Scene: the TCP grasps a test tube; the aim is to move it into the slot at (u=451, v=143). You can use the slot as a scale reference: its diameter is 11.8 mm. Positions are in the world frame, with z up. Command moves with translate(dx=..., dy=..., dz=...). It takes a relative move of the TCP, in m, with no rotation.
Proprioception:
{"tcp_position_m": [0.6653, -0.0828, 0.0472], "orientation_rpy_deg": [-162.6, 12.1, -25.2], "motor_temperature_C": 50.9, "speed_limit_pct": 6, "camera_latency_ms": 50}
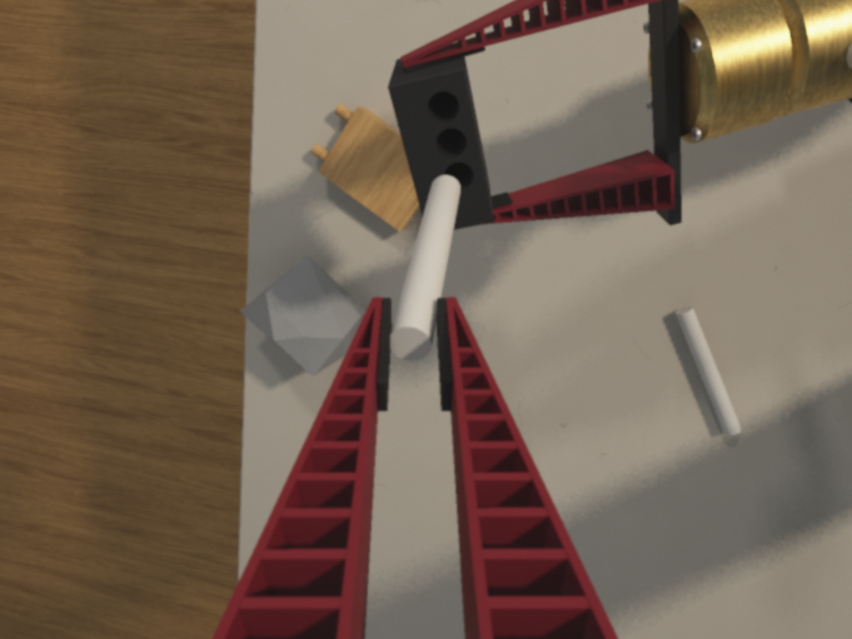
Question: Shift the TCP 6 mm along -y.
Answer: translate(dx=0.0000, dy=-0.0060, dz=0.0000)
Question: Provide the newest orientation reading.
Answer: [-162.6, 12.1, -25.2]
